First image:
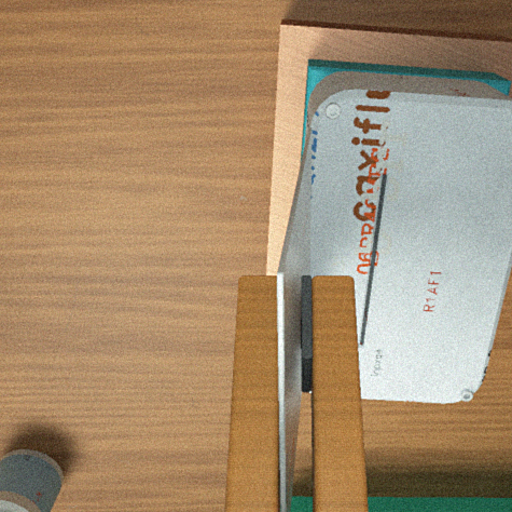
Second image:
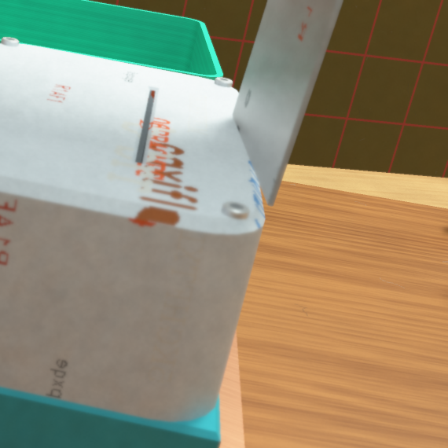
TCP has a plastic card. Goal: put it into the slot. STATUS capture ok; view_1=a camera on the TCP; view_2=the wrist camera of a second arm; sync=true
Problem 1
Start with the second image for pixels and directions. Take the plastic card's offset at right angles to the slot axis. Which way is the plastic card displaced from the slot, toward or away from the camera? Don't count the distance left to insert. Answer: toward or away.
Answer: toward
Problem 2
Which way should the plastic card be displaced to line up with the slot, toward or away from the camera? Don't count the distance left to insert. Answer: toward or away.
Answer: away
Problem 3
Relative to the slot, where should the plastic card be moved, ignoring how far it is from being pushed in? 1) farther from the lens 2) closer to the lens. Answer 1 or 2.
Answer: 1
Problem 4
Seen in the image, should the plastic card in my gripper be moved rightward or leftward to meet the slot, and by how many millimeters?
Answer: Leftward, 20.1 mm
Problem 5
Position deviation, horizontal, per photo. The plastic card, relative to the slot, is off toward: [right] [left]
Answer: Right
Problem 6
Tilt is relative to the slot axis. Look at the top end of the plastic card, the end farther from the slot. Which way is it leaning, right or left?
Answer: Right
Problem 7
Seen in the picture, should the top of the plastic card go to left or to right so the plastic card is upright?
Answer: left
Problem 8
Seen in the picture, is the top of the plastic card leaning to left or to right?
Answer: right
